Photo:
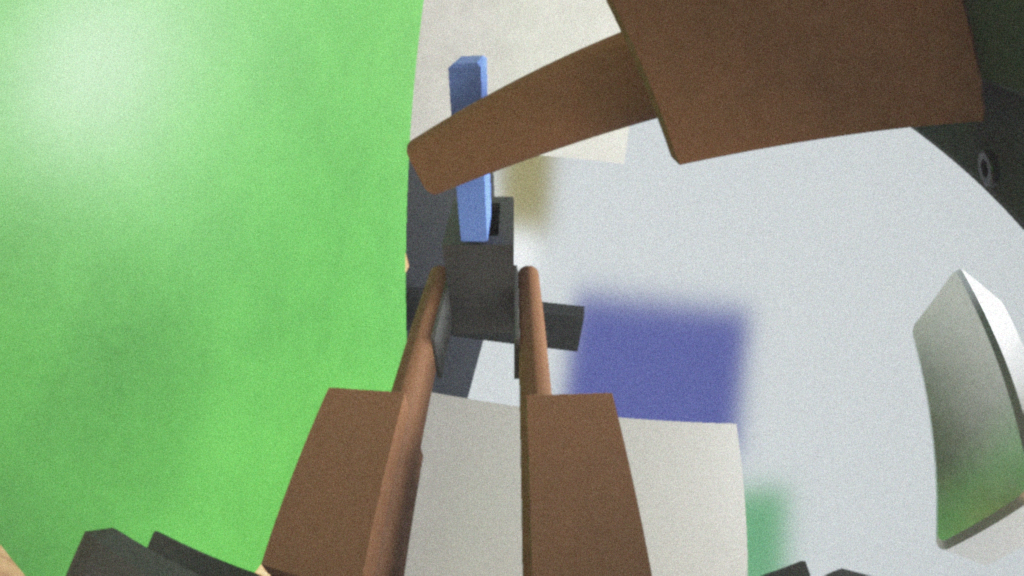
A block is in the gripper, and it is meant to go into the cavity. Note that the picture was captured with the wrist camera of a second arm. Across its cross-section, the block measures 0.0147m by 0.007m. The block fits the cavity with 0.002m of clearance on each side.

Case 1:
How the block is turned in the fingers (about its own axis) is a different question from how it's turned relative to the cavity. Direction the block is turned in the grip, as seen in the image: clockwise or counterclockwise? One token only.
counterclockwise

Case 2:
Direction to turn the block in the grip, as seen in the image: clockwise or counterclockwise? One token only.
clockwise

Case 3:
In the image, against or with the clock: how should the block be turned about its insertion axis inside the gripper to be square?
with the clock

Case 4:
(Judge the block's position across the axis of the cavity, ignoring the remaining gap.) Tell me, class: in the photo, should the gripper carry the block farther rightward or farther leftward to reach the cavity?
It should carry it farther rightward.

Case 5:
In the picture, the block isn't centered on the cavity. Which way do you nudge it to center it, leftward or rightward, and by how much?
Rightward, 1 mm

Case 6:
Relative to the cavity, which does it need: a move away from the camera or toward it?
away

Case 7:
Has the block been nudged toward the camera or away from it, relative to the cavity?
Toward it
